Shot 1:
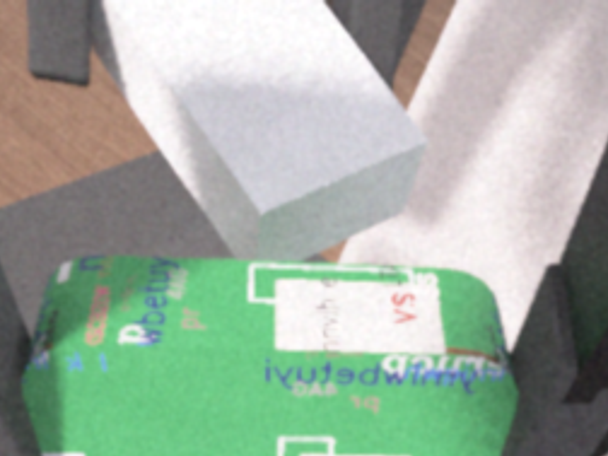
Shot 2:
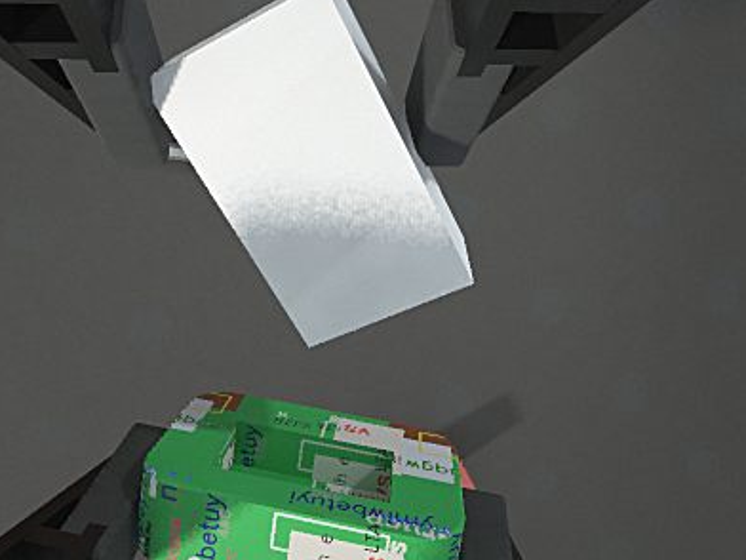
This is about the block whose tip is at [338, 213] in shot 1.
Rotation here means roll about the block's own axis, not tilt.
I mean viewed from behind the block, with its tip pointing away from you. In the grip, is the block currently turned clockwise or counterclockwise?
clockwise
